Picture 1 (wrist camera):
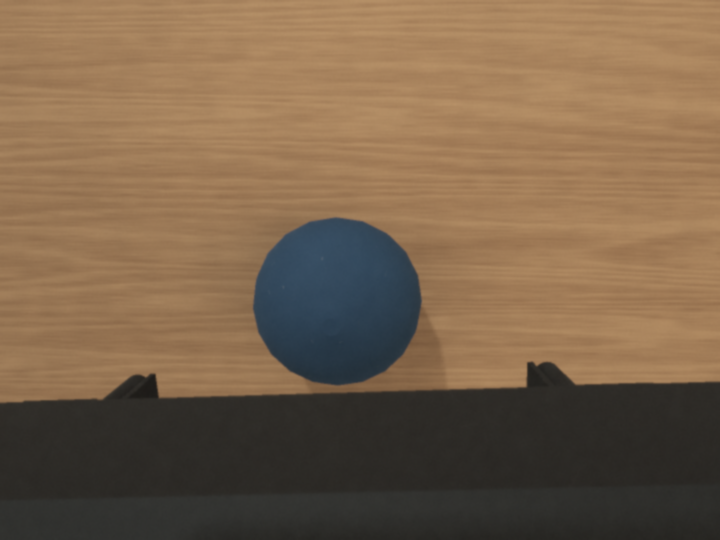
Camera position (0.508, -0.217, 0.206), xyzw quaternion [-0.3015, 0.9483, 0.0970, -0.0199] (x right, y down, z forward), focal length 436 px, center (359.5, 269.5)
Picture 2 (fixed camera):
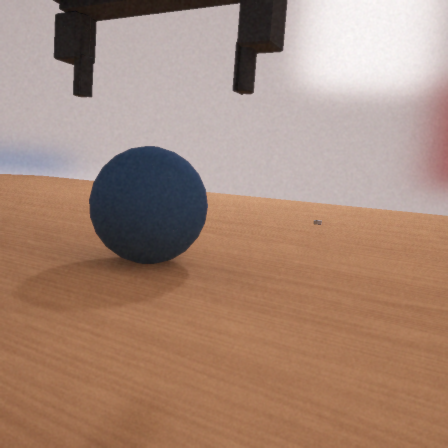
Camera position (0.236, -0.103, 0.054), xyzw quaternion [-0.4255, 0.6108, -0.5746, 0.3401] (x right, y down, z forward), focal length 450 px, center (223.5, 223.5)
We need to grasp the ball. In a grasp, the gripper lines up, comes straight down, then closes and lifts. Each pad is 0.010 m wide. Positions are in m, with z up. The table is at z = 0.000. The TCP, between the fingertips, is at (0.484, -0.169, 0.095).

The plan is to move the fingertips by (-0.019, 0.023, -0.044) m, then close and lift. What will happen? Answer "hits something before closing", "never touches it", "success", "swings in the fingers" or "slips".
never touches it
